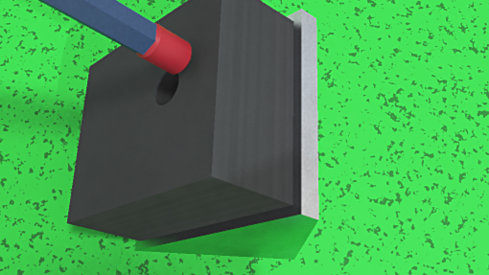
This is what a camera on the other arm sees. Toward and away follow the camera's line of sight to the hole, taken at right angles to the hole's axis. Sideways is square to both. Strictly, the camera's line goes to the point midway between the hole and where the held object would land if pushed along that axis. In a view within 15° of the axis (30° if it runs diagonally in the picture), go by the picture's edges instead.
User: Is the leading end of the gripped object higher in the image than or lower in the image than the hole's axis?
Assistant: higher
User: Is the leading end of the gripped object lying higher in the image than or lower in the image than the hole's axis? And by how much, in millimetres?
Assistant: 8.0 mm higher
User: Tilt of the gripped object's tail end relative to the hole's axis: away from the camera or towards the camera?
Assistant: towards
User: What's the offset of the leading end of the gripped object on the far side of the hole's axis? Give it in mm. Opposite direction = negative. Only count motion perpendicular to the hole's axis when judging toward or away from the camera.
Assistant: -5.4
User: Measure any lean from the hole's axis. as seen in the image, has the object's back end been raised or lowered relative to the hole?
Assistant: it's been raised.
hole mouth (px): (166, 86)
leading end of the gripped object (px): (181, 59)
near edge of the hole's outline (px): (175, 91)
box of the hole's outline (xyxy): [154, 68, 179, 105]
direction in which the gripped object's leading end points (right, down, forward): [0.67, 0.28, 0.69]
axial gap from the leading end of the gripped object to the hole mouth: 2.7 mm
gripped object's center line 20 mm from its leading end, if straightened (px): (114, 26)
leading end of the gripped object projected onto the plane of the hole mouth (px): (189, 63)
